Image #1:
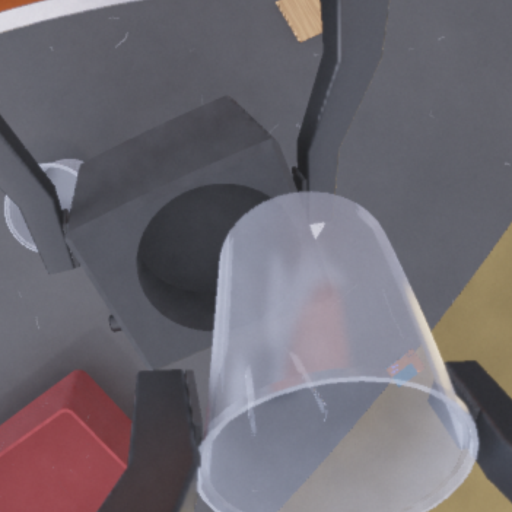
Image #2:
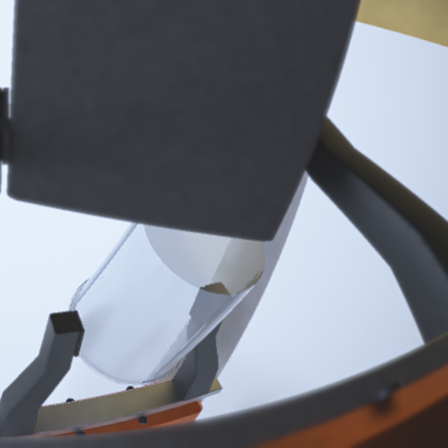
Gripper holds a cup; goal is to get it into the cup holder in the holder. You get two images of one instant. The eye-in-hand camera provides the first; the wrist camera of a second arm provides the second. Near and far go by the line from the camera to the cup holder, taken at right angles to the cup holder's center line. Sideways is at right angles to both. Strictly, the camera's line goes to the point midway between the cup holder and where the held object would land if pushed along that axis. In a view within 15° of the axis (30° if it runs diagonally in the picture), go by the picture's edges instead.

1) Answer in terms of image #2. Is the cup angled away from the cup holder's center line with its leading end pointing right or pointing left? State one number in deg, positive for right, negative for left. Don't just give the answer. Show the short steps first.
Leading end at (207, 233)
50 mm back along its center line: (144, 309)
If it were straight, that would be at (167, 322)
The difference has a component of 26.4 px left
At about 2.43 px/mm, that's 26.4 / 2.43 = 10.9 mm
Its rear end leans asin(10.9 / 50) = 13° that way, so its leading end points right
Answer: 13
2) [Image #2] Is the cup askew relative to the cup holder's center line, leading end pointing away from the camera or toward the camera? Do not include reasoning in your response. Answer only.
toward
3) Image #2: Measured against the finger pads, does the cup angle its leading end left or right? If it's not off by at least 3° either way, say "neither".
right
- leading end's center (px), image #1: (306, 267)
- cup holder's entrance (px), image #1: (220, 262)
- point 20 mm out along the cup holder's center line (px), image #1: (231, 294)
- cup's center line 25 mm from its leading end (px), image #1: (317, 330)
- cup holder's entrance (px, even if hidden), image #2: (159, 165)
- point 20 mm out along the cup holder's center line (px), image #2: (145, 216)
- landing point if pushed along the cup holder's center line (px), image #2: (228, 177)
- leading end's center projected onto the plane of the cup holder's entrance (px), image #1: (284, 233)
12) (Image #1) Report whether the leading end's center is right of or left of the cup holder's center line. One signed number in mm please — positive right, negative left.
21.8
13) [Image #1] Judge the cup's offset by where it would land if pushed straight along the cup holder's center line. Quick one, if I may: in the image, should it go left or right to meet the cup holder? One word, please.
left
